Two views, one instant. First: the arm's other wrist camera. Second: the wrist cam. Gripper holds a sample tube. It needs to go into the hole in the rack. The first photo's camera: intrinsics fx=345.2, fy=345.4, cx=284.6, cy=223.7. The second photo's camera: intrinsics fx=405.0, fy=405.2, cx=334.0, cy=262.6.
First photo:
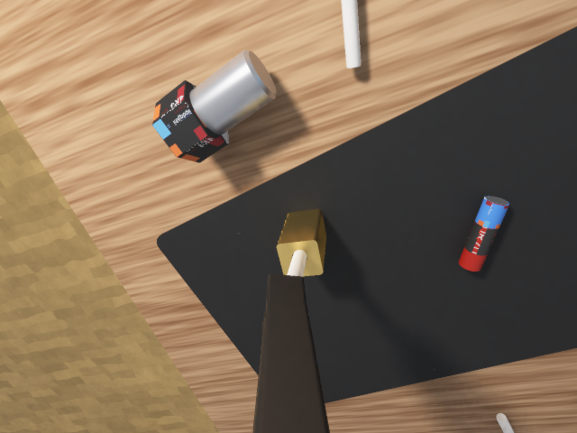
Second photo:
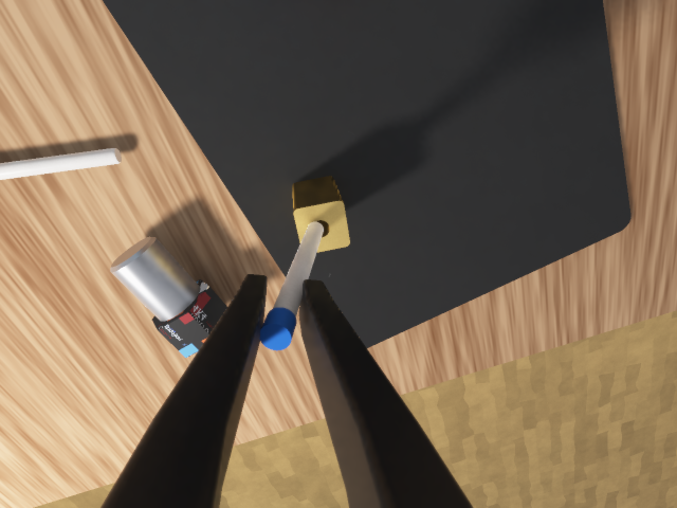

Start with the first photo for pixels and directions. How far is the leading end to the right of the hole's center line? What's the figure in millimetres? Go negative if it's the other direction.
0
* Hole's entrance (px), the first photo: (299, 258)
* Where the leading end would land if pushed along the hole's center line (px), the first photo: (300, 254)
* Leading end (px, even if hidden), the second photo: (315, 228)

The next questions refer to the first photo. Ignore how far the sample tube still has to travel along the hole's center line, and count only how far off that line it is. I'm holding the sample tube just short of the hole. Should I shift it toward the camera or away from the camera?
I should shift it away from the camera.

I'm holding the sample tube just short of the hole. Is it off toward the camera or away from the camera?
It's off toward the camera.
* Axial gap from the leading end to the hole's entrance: 1 mm
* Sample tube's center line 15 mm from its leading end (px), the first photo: (297, 264)
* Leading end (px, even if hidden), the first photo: (300, 255)
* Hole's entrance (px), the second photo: (320, 229)
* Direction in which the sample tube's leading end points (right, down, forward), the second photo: [0.09, -0.43, 0.90]

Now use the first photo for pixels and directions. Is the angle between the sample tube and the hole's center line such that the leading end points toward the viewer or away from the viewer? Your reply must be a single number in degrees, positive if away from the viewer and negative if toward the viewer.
+12

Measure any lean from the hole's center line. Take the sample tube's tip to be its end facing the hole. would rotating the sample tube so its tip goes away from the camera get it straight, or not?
no
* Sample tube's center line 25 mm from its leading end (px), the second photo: (308, 248)
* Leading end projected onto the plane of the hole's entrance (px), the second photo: (315, 228)
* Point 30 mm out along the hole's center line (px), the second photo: (325, 255)
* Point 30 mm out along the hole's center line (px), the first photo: (292, 288)

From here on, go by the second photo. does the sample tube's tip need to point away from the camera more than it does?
no

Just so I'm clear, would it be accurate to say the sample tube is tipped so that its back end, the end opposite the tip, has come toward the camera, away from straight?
Yes

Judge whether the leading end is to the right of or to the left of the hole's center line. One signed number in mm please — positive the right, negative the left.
-2

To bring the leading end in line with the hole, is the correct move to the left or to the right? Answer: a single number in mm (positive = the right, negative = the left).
+2
